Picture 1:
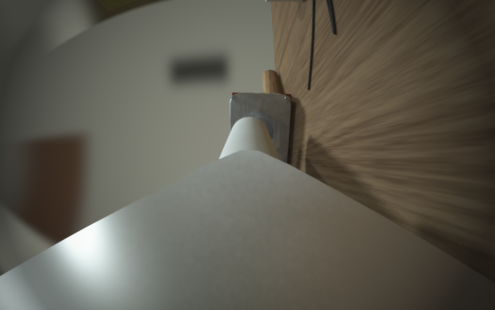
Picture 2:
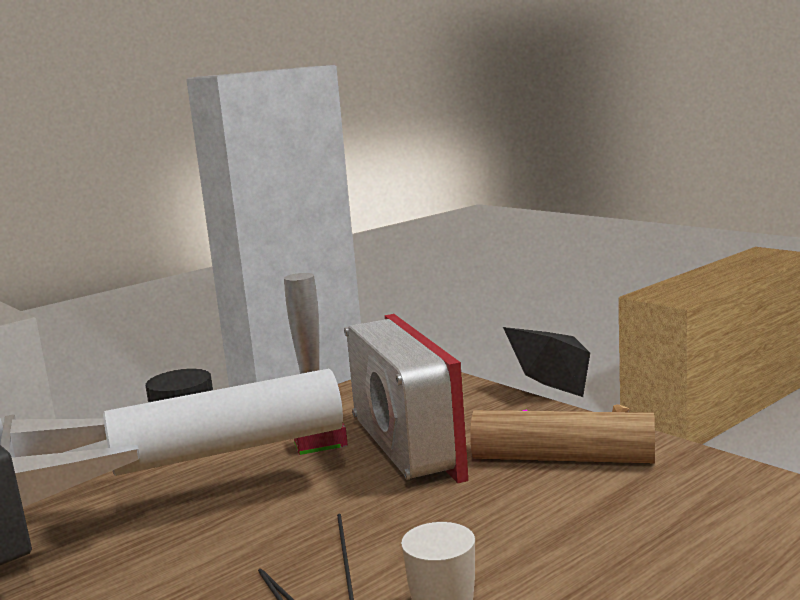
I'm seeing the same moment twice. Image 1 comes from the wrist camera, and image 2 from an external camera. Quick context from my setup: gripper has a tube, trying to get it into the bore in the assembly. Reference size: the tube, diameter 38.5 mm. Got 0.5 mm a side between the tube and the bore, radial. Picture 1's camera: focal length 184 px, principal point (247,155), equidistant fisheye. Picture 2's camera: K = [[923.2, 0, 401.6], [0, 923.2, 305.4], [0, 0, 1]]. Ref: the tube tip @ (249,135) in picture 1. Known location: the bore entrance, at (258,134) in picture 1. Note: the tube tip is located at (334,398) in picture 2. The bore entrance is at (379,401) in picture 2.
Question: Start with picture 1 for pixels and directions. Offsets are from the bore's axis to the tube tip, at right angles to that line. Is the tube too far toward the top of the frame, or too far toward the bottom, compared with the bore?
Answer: Too far toward the top
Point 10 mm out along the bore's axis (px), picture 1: (258,136)
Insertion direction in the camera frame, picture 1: [0.01, -0.35, 0.94]
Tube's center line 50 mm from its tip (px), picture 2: (255,414)
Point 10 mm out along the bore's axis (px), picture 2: (364,404)
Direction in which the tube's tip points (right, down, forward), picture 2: [0.94, -0.16, 0.30]
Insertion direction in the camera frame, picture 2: [0.94, -0.16, 0.30]
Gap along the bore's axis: 31.1 mm
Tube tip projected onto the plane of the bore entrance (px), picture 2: (380,389)
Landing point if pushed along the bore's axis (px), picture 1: (249,128)
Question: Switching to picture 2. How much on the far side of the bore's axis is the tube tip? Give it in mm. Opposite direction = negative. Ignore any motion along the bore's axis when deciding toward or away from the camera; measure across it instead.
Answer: -9.9
